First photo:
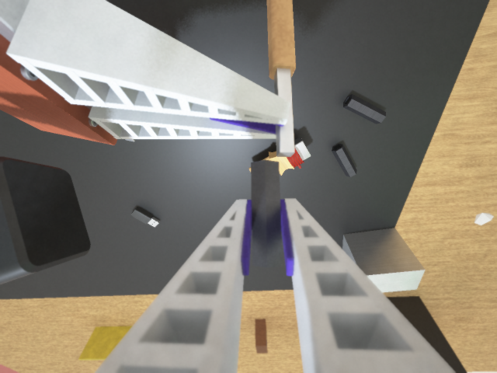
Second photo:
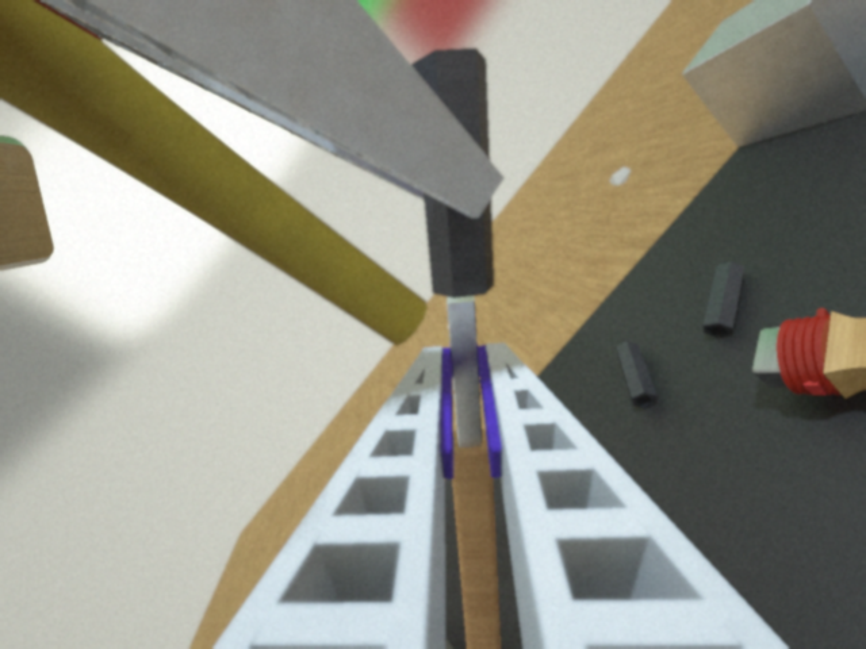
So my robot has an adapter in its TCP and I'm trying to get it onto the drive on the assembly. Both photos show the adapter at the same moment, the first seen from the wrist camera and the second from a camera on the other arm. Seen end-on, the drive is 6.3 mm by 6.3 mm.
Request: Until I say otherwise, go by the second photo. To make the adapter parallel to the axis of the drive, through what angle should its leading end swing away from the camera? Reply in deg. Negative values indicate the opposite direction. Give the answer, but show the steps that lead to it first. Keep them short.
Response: If it were straight, the adapter would be seen about 76° from end-on
It's seen about 76° from end-on
Its tail end leans 76 - 76 = 0°
So: 0
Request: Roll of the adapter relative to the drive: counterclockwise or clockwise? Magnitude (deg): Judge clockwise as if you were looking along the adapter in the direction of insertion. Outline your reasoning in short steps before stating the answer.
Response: Across its leading end, its midline runs from (434, 294) to (492, 287)
Matched to the drive, that would run from (433, 292) to (494, 288)
So it's rolled about 11° counterclockwise
So: Counterclockwise, 11°
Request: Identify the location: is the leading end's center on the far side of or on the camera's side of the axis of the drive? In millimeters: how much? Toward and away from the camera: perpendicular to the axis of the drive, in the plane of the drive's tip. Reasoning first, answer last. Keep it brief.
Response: The second photo: leading end at (463, 290), drive at (460, 298)
The first photo: leading end at (264, 164), drive at (285, 154)
Let g be the gap along the axis, d the offset away from the second photo's camera, and s the offset to the right in the second photo
s ≈ 0.8 mm
In the second photo it looks 1.7 mm out along the axis: 0.97 g + 0.26 d = 1.7
In the first photo it looks -8.7 mm across the axis (right is positive): 0.96 d - 0.29 s = -8.7
Solving: g = 4.1 mm, d = -8.8 mm
So: Camera's side, 8.8 mm
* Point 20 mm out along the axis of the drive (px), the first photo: (287, 201)
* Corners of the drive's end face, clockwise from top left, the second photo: (447, 296), (473, 294), (475, 301), (446, 303)
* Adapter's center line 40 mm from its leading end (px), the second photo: (449, 63)
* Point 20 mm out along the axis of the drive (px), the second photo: (454, 208)
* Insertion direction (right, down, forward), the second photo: [0.09, 0.94, 0.32]
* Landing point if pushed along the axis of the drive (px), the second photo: (465, 309)
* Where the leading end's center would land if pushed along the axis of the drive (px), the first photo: (264, 154)
